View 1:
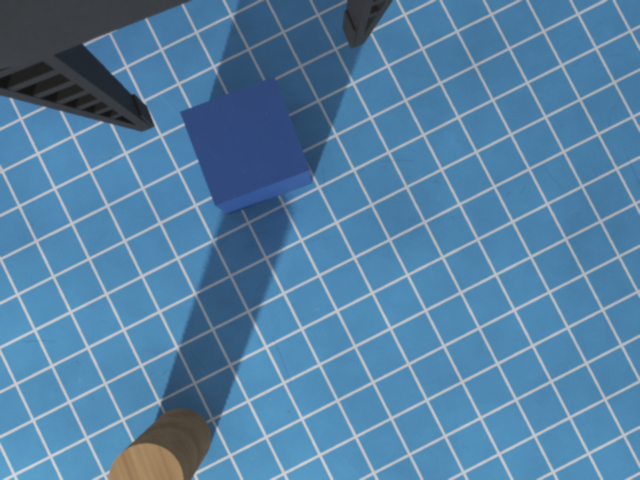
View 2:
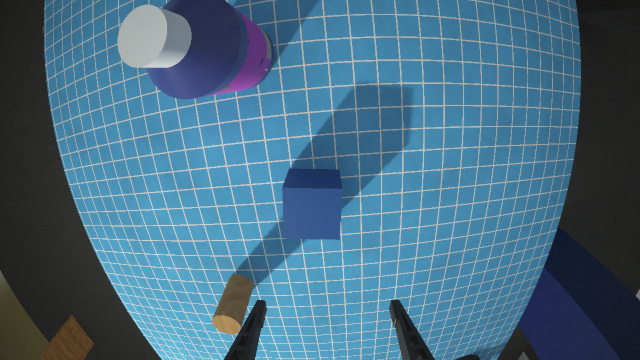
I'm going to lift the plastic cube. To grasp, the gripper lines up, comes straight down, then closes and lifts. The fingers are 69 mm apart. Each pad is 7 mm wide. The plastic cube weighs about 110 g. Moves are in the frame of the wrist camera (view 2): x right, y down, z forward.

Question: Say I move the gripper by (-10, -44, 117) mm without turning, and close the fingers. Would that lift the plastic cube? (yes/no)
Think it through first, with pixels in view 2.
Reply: Open fingertips: (278, 206) and (351, 206)
Their height above the table: 24 mm
Way in: clear.
The fingers overlap it by 25 mm from their tips.
Width at the pads: 49 mm
Once gripped, the pads press on it head-on.
Weight: about 110 g
Center of mass: (313, 202), 5 mm horizontally from the middle of where it's gripped
The pads can hold that.
Answer: yes
